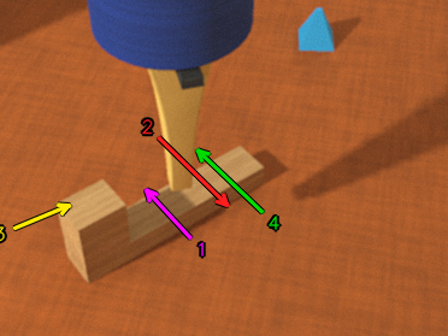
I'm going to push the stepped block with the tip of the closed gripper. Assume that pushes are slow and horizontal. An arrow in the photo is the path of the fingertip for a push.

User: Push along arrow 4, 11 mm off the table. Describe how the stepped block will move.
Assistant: It slides, and turns counterclockwise by about 30° (seen from above).
